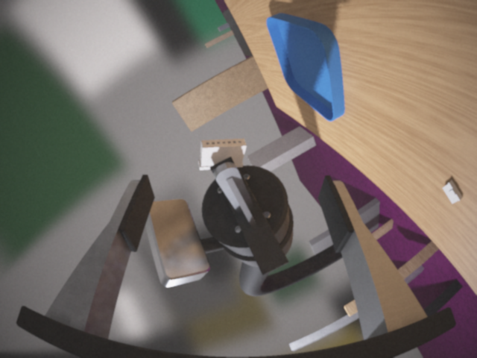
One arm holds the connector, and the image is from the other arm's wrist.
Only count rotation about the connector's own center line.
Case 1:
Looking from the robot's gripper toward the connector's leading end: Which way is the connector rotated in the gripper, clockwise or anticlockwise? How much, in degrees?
10° anticlockwise
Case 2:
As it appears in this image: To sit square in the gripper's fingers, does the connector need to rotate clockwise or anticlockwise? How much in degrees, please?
10° anticlockwise
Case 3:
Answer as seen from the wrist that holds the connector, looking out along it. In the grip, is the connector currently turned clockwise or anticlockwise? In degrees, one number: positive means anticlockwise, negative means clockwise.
10
